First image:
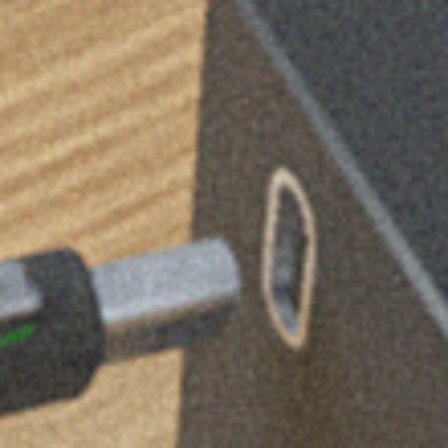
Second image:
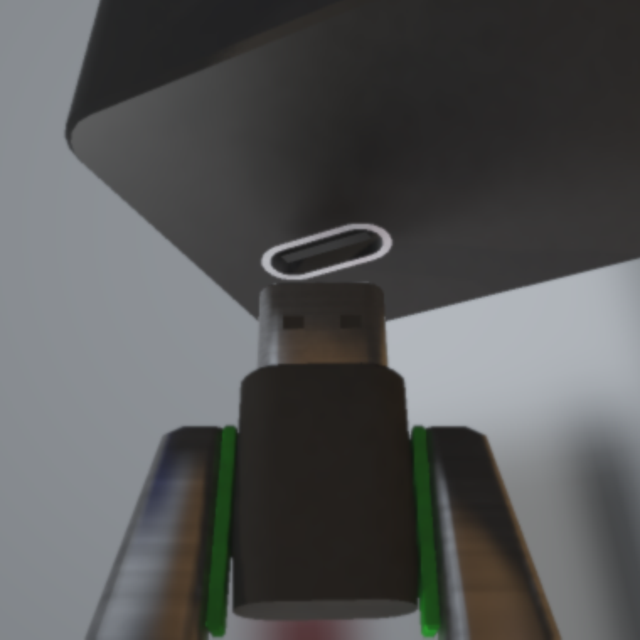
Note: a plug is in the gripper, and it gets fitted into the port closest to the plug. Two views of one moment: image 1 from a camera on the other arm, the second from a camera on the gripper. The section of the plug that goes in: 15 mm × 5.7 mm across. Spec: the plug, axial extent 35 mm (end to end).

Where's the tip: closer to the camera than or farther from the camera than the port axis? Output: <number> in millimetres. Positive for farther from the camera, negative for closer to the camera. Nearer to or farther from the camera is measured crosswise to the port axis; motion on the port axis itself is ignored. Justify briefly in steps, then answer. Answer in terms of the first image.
The first image: tip at (216, 289), port at (288, 260)
The second image: tip at (321, 293), port at (325, 252)
Let g be the gap along the axis, d the offset away from the first image's camera, and s the offset downward in the first image
s ≈ 0.8 mm
In the first image it looks 6.1 mm out along the axis: 0.94 g + 0.33 d = 6.1
In the second image it looks -0.5 mm across the axis (right is positive): 0.97 d + 0.23 s = -0.5
Solving: g = 6.7 mm, d = -0.7 mm
So: -0.7
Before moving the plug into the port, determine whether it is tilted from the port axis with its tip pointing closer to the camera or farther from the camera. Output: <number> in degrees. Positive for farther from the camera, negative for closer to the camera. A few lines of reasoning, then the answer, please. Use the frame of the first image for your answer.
If it were straight, the plug would be seen about 73° from end-on
It's seen about 74° from end-on
Its tail end leans 74 - 73 = 1° farther from the camera, so its tip points closer to the camera
So: -1
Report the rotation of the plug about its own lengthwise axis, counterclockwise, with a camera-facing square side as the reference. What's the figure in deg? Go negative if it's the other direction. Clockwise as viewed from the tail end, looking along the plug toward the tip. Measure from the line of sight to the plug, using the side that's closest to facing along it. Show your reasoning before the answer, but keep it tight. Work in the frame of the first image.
Across its tip, its midline runs from (205, 256) to (226, 323)
Square to the camera, that would run from (207, 254) to (224, 324)
So it's rolled about 14° counterclockwise
So: 14
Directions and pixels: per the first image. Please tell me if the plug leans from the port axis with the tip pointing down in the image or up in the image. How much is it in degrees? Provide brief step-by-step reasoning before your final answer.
Tip at (216, 289)
10 mm back along its center line: (96, 318)
If it were straight, that would be at (97, 320)
The difference has a component of 2.5 px up in the image
At about 12.89 px/mm, that's 2.5 / 12.89 = 0.2 mm
Its tail end leans asin(0.2 / 10) = 1° that way, so its tip points down in the image
So: down, 1°
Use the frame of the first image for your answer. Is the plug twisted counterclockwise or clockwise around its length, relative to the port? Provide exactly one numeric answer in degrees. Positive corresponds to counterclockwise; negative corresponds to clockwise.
-26
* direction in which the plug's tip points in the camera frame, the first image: [0.96, -0.21, 0.18]
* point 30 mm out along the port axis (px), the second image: (326, 488)
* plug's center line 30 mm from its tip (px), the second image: (324, 555)
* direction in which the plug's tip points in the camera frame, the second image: [-0.02, -0.81, 0.59]
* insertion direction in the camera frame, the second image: [-0.01, -0.80, 0.61]
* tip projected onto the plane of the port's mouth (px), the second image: (321, 248)
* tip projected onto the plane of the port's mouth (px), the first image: (293, 268)
